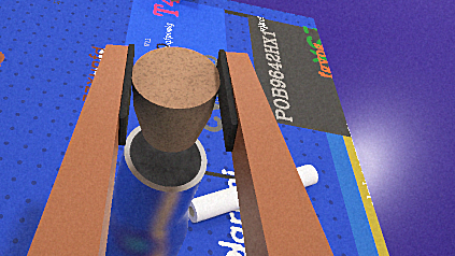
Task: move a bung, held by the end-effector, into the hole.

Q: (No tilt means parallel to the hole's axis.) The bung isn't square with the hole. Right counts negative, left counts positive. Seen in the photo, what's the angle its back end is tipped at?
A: 9°
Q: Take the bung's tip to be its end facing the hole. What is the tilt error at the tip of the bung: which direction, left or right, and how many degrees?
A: Right, 9°
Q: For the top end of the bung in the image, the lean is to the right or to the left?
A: left
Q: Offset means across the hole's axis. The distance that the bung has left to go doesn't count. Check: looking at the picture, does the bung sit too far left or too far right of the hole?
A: Too far left
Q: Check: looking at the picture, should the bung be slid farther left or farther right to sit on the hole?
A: Farther right
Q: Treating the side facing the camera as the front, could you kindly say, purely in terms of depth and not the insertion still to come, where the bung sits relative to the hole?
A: Behind it
